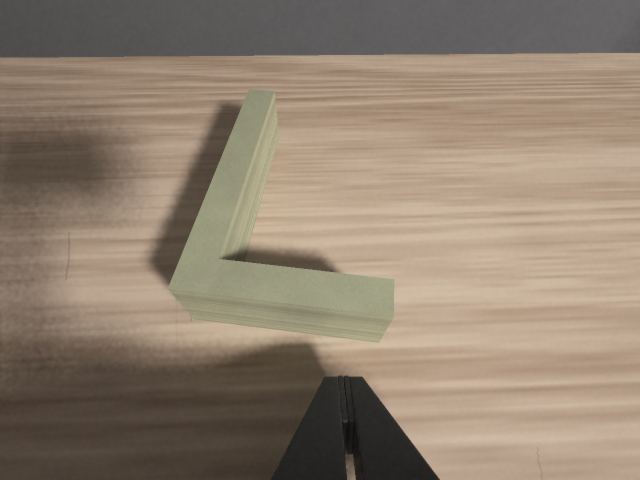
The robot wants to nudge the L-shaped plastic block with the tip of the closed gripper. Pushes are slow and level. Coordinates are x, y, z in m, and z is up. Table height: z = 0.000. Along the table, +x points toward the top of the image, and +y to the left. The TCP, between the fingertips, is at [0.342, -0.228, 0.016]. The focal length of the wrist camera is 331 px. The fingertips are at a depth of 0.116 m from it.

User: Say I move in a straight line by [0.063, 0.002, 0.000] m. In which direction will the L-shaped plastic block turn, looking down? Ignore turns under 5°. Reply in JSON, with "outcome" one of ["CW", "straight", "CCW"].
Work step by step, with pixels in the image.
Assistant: The push goes from [342, 390] to [333, 239].
In the image, it goes mostly up.
The center of mass is at [258, 225].
The push's line passes right of the center of mass.
Pushing up, right of the center of mass, turns it counterclockwise.
Answer: {"outcome": "CCW"}
